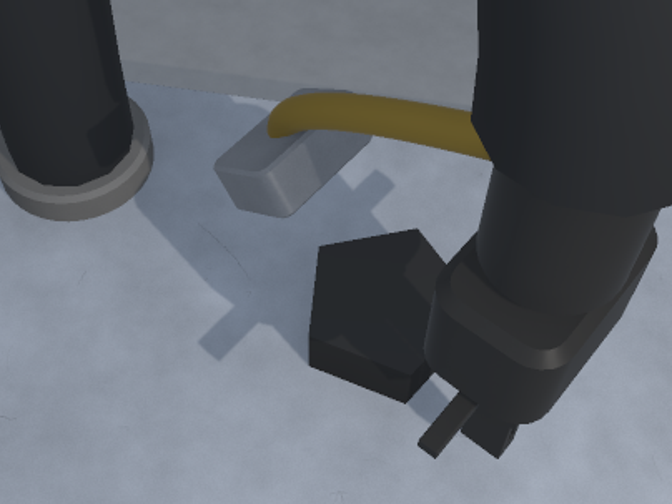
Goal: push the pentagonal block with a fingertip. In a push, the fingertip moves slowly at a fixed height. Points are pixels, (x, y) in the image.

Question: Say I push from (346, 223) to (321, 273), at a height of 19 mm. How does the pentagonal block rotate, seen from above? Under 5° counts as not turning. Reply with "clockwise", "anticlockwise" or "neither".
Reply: anticlockwise
